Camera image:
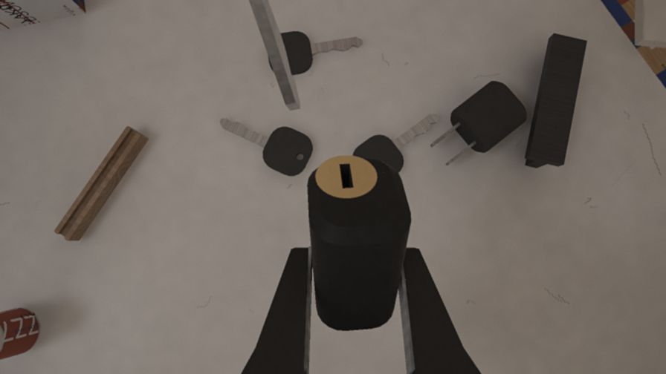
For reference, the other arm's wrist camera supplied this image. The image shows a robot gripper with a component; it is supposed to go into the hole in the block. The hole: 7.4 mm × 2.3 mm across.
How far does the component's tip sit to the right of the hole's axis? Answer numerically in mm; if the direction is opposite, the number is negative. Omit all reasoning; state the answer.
-9
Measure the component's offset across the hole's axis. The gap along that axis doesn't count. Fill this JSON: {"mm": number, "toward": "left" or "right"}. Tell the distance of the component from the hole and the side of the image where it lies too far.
{"mm": 9, "toward": "left"}
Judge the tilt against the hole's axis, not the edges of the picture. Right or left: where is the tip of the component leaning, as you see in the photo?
right
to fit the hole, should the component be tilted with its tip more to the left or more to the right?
left
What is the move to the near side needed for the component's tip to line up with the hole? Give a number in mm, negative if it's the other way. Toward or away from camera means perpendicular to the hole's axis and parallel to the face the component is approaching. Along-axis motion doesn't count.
0
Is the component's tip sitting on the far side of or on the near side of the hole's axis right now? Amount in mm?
0 mm
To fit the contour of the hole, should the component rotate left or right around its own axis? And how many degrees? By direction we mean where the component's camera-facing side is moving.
0 deg
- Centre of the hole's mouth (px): [346, 175]
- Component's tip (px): [295, 106]
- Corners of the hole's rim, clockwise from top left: [339, 164], [349, 163], [353, 187], [342, 188]
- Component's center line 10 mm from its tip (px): [278, 56]
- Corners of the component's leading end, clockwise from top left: [290, 103], [300, 101], [300, 108], [290, 110]
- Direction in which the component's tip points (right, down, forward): [0.20, 0.67, 0.72]
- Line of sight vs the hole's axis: 46 deg
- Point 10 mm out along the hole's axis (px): [346, 138]
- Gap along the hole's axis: 18 mm
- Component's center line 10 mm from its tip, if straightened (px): [290, 54]
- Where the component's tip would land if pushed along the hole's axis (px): [301, 178]
